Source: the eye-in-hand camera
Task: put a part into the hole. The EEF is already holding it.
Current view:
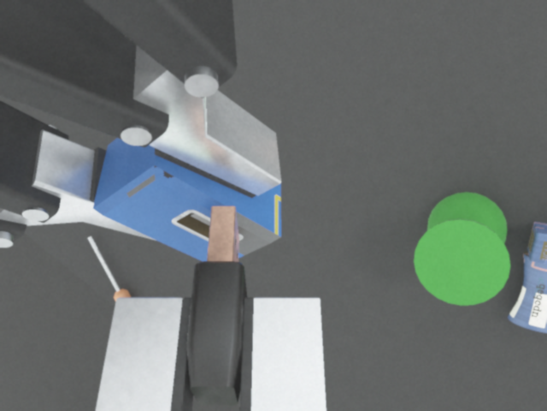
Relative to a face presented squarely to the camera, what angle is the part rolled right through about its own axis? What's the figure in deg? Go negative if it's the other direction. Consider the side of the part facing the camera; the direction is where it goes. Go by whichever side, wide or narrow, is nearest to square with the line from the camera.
-6

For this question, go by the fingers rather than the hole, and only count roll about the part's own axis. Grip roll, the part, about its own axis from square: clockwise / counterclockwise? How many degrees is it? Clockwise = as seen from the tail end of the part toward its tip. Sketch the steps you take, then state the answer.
Across its tip, its midline runs from (214, 222) to (237, 222)
Square in the fingers, that would run from (214, 222) to (237, 222)
So it's rolled about 0°
So: 0 degrees

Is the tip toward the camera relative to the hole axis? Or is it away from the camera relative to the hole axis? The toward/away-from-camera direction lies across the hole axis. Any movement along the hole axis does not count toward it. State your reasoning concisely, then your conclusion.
Tip at (226, 222), hole at (208, 229)
Gap along the axis ≈ 0.3 mm
Pushed straight in, it lands at (226, 221)
Its miss has a component of 9.3 px toward the camera
Scale that way ≈ 2.7 px/mm
Offset = 9.3 / 2.7 = 3.4 mm
So: Toward

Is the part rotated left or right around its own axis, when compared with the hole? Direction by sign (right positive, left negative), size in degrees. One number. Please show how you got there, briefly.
Across its tip, its midline runs from (214, 222) to (237, 222)
Matched to the hole, that would run from (218, 227) to (234, 218)
So it's rolled about 43° right
So: +43
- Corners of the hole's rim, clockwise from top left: (175, 221), (192, 211), (239, 237), (223, 245)
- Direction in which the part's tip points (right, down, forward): [0.00, -0.83, 0.56]
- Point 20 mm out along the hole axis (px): (200, 326)
